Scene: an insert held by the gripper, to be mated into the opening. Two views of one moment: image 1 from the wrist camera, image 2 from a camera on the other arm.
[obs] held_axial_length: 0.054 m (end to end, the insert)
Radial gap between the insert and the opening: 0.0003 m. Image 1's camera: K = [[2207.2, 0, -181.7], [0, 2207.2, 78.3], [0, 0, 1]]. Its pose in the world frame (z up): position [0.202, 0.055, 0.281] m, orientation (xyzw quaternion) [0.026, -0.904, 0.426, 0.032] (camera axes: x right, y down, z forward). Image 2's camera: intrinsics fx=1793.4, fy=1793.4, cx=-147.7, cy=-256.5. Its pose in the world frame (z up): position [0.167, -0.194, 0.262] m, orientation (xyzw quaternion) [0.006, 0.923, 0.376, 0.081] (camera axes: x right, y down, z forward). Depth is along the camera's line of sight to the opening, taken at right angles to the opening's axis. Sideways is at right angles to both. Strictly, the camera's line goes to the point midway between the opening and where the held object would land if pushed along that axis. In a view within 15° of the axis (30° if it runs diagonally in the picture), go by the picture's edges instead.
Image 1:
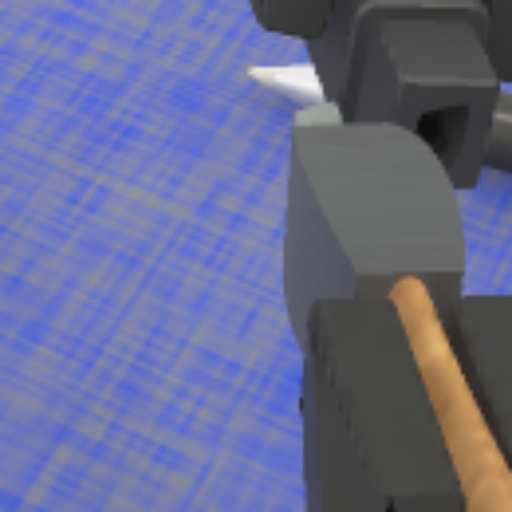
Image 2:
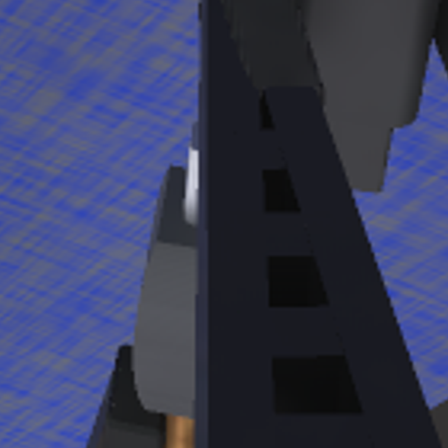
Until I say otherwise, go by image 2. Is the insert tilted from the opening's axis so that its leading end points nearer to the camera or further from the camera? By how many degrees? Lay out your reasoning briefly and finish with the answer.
Leading end at [209, 136]
30 mm back along its center line: [187, 390]
If it were straight, that would be at [187, 364]
The difference has a component of 26.9 px nearer to the camera
At about 9.47 px/mm, that's 26.9 / 9.47 = 2.8 mm
Its back end leans asin(2.8 / 30) = 5° that way, so its leading end points further from the camera
Final answer: further, 5 degrees
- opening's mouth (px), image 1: [439, 136]
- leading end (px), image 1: [312, 131]
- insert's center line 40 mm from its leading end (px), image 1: [454, 445]
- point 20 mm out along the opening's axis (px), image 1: [510, 298]
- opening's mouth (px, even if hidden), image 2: [330, 144]
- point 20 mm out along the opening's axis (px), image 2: [306, 303]
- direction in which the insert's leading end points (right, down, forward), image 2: [-0.03, -0.87, -0.50]
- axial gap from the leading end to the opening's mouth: 0.4 mm
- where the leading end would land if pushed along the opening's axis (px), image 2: [209, 133]
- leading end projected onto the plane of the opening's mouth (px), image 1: [312, 128]
